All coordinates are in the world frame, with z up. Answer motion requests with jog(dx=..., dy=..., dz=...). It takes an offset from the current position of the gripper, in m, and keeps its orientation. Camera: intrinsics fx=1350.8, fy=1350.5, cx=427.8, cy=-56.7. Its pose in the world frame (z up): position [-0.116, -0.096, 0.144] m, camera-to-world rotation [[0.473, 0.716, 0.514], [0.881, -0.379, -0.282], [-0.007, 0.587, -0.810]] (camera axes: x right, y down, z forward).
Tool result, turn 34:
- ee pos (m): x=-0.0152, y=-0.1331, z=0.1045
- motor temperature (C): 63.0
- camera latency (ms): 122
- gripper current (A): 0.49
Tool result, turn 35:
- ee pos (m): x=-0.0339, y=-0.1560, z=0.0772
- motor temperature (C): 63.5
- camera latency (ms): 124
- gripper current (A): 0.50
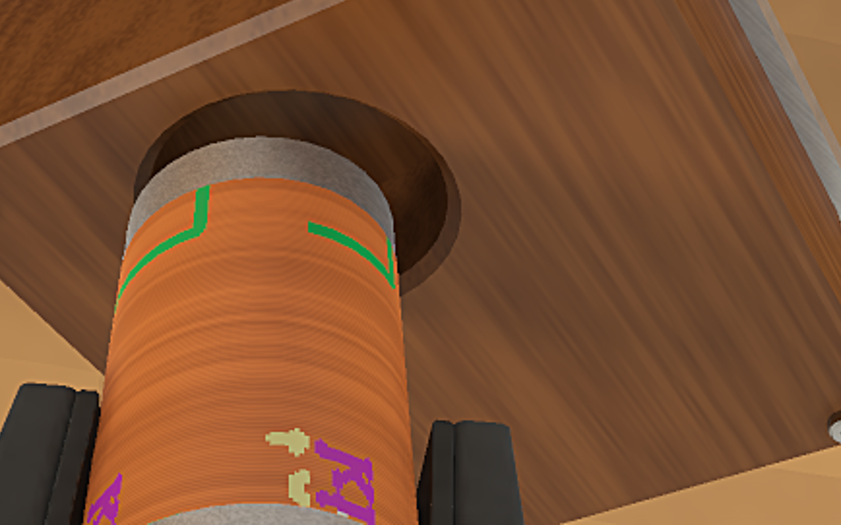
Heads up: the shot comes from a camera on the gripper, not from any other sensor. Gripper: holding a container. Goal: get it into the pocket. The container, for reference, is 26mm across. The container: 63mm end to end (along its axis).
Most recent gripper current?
0.50 A

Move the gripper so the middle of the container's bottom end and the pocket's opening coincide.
jog(dx=0.0035, dy=0.0017, dz=-0.0037)

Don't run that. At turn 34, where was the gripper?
x=-0.0152, y=-0.1331, z=0.1045
